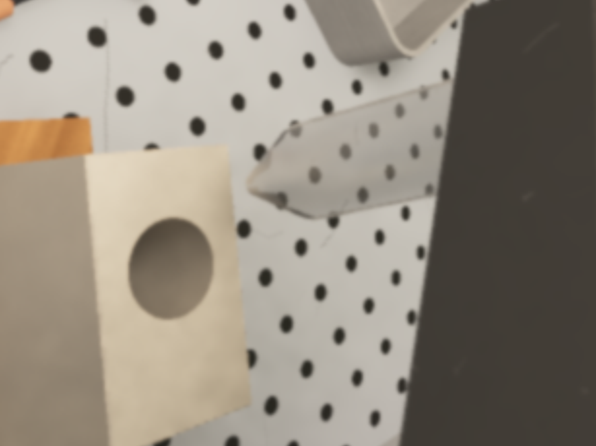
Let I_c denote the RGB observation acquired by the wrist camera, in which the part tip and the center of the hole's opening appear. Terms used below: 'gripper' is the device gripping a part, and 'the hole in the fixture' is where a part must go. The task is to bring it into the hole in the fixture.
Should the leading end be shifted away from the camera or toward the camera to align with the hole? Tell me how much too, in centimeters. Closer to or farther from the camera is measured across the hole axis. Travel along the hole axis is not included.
toward, 1.02 cm
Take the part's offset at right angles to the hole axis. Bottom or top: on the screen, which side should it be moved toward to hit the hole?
bottom
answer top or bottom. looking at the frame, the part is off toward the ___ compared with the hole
top
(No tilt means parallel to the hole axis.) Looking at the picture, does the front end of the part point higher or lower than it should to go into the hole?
lower
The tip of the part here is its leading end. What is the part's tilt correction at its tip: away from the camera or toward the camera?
The tip needs 6° toward the camera.
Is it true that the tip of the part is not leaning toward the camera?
Yes
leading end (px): [255, 184]
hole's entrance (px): [172, 268]
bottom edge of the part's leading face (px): [256, 196]
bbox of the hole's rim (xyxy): [127, 217, 213, 319]
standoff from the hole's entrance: 1.43 cm
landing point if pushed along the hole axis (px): [209, 188]
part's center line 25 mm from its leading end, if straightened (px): [342, 176]
